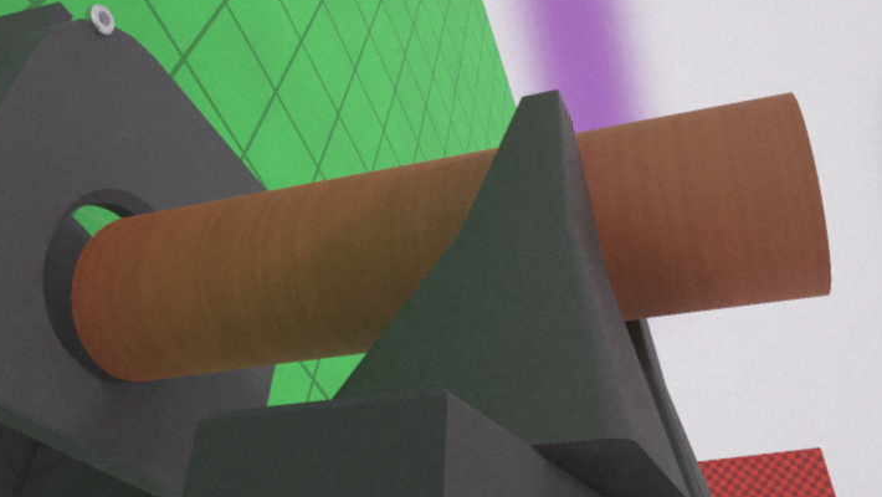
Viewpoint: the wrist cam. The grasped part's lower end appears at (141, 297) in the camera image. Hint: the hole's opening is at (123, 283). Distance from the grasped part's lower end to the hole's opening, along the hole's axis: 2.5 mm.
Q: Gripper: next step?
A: Tilt the grasped part's rear end 4 degrees away from the camera, pivoting on its tip. Move the grasped part 2.5 mm up in the image. Then slide it straight in.
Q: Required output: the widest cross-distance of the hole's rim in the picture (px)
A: 170
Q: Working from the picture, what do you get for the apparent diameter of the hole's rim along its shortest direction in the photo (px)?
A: 124
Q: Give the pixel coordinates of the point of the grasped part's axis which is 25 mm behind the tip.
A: (287, 274)
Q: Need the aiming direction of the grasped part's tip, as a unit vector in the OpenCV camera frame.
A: [-0.96, 0.17, 0.23]
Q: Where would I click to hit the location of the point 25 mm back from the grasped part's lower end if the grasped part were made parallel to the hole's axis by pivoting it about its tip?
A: (294, 271)
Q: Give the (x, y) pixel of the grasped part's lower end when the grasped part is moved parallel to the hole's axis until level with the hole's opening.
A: (127, 299)
